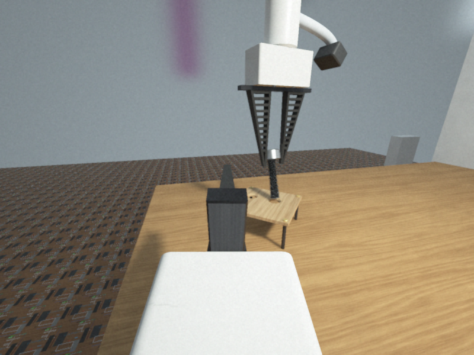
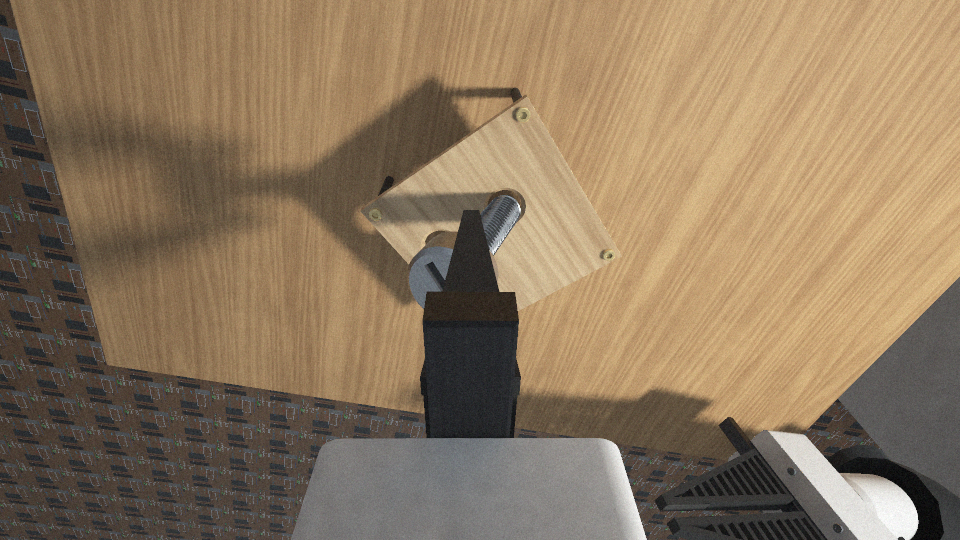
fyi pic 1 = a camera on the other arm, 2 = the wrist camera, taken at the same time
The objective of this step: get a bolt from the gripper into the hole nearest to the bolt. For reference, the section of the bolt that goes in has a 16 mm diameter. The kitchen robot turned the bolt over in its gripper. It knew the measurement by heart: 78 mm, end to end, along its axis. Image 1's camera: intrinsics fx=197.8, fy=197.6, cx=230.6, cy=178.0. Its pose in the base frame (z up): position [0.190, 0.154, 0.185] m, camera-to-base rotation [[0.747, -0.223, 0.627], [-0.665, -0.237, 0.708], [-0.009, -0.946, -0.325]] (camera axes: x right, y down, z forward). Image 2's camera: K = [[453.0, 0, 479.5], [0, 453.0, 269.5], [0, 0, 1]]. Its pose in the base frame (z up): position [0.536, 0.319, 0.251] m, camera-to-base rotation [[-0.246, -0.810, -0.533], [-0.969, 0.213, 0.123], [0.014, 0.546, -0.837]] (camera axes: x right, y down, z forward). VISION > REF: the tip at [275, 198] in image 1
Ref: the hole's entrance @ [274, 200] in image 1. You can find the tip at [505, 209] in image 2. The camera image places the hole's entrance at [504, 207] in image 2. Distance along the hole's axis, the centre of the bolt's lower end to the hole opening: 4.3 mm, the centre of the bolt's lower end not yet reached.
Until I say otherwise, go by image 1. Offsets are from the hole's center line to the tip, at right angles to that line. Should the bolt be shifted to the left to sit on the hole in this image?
Yes
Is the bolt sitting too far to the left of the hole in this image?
No
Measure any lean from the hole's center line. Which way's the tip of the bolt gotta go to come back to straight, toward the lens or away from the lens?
Away
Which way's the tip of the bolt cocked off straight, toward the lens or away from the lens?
Toward
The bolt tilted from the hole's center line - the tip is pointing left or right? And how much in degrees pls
Right, 10°
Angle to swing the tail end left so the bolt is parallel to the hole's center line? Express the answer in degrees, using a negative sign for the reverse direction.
-10
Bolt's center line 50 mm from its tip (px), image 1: [272, 167]
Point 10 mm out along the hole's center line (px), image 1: [274, 194]
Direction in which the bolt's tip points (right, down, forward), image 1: [0.10, 0.99, 0.00]
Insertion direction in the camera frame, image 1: [0.01, 0.95, 0.33]
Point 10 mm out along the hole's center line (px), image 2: [505, 216]
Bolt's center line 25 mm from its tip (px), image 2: [490, 229]
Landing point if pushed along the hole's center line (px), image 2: [505, 205]
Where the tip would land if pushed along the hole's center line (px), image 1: [274, 200]
